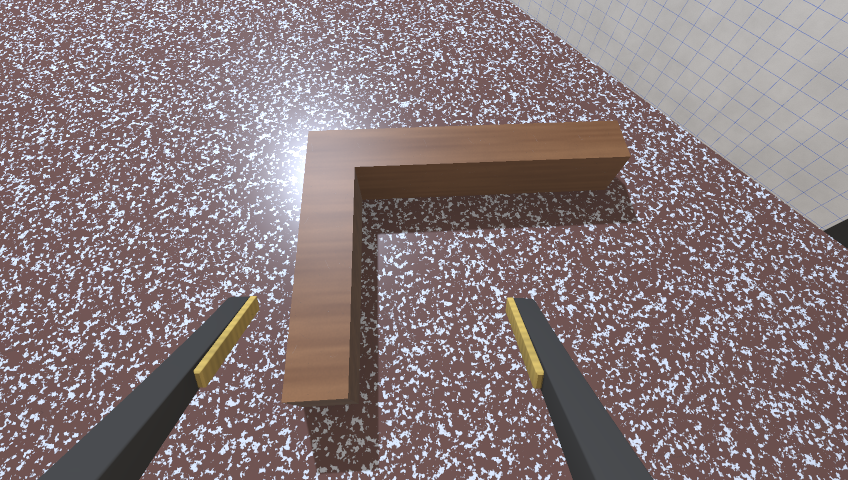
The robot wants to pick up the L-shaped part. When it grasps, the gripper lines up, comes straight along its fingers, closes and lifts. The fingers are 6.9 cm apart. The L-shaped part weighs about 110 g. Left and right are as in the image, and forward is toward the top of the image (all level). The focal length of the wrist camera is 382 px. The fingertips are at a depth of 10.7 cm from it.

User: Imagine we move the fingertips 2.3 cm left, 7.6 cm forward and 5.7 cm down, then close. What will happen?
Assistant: It's held firmly, and lifts cleanly.

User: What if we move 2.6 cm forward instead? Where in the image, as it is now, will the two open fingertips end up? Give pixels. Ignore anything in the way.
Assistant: [274, 221] and [497, 223]

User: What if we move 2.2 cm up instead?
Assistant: [221, 272] and [526, 274]
